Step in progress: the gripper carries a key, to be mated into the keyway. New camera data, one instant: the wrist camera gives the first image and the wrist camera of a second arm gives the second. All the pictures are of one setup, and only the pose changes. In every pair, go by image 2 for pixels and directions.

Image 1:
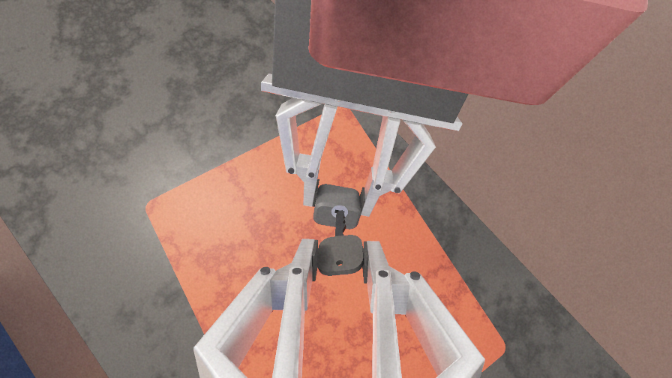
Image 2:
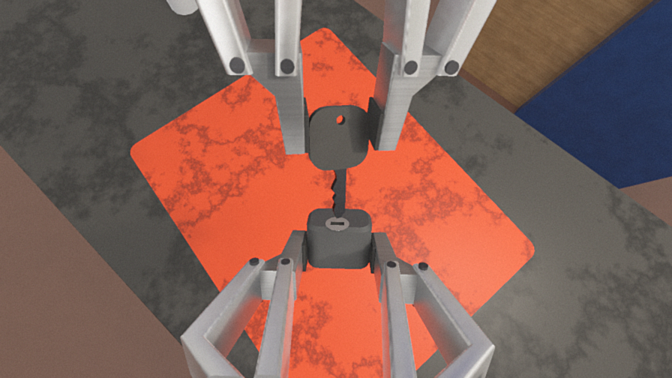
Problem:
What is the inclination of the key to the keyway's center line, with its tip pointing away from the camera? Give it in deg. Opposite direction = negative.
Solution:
0
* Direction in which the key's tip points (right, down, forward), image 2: [-0.02, 0.89, 0.45]
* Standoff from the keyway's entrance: 0.99 cm

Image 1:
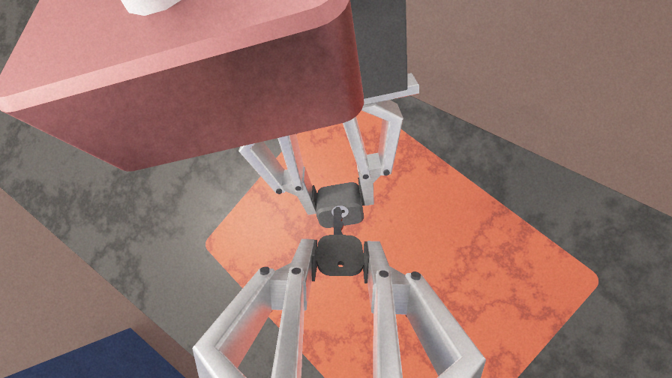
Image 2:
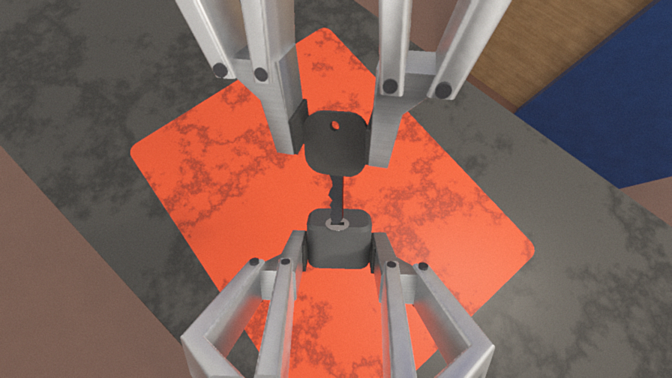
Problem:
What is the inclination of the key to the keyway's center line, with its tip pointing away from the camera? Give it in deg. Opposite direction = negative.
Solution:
1
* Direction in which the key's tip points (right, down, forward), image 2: [0.00, 0.89, 0.46]
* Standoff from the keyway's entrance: 0.83 cm
